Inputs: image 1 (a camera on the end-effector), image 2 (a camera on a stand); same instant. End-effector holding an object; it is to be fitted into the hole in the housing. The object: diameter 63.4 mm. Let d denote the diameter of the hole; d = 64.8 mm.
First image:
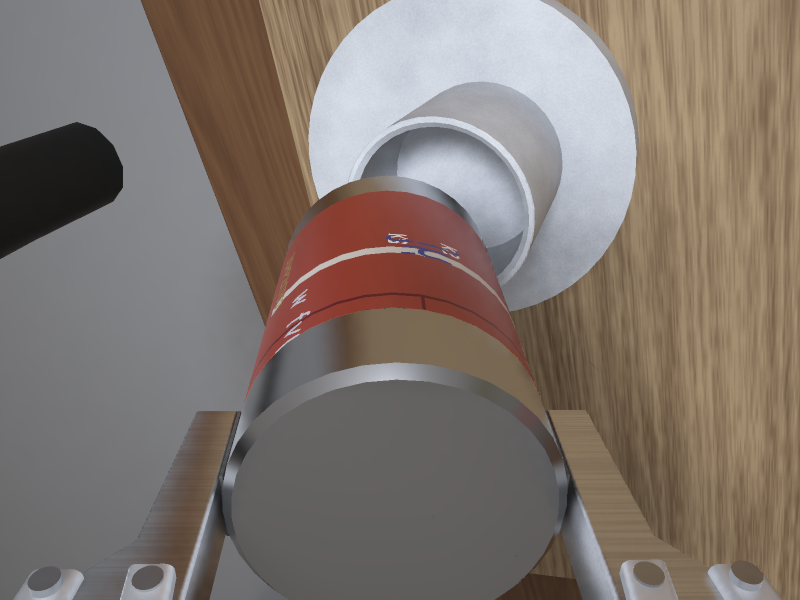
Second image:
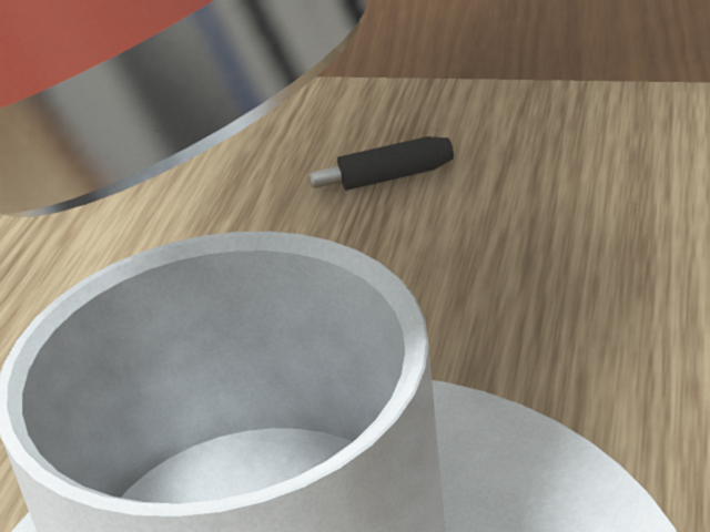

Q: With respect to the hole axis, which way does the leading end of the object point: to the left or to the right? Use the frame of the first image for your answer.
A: Left

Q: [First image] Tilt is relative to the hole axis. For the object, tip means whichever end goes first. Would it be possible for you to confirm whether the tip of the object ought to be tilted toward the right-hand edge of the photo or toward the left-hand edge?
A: It ought to be tilted toward the right-hand edge.

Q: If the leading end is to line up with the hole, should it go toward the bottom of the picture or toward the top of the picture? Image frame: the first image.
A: Up

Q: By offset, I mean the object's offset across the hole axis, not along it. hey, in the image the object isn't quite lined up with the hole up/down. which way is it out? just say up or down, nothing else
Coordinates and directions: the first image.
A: down

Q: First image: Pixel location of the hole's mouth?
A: (435, 216)

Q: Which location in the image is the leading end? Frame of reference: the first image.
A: (386, 271)

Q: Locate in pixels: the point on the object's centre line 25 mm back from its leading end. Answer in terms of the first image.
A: (388, 307)

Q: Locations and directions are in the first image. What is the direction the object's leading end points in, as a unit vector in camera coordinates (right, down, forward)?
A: [-0.02, -0.46, 0.89]

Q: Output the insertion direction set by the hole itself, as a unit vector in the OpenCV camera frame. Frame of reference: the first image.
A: [0.34, -0.43, 0.83]

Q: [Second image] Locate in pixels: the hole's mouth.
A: (211, 352)

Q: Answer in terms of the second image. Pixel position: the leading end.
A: (177, 104)

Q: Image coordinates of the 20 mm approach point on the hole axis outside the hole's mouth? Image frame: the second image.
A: (190, 255)

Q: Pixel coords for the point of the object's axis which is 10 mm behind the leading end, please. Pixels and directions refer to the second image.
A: (144, 43)

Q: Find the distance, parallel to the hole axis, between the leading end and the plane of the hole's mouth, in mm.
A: 46.3 mm

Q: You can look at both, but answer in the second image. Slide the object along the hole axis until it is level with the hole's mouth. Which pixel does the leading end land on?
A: (229, 346)

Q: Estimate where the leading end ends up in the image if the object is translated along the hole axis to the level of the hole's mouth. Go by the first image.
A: (430, 221)

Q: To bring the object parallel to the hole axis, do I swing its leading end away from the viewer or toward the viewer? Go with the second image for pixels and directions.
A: Away

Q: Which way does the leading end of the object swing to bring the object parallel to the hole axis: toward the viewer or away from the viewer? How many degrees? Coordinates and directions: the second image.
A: 13 deg away
